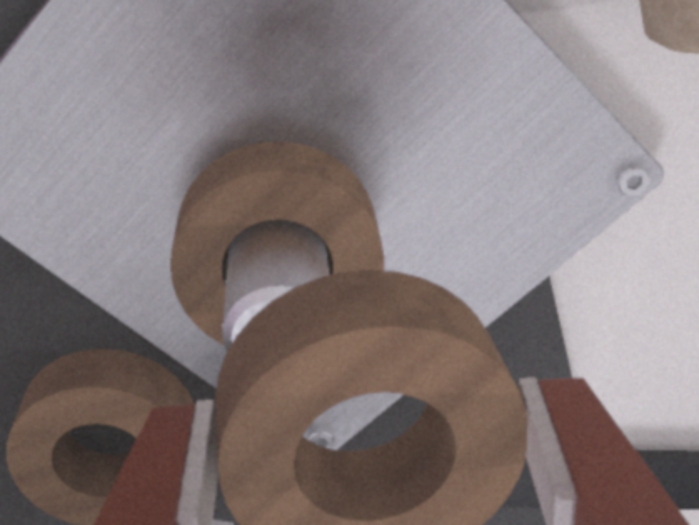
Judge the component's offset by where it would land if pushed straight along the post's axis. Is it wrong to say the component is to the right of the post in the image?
No
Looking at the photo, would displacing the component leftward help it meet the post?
Yes
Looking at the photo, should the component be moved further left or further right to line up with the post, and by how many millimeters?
Further left, 10.9 mm
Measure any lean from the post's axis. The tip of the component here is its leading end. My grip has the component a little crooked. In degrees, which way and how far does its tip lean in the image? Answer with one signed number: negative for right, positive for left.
4°
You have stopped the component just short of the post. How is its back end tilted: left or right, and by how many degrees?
Right, 4°
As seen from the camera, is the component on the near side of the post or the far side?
near
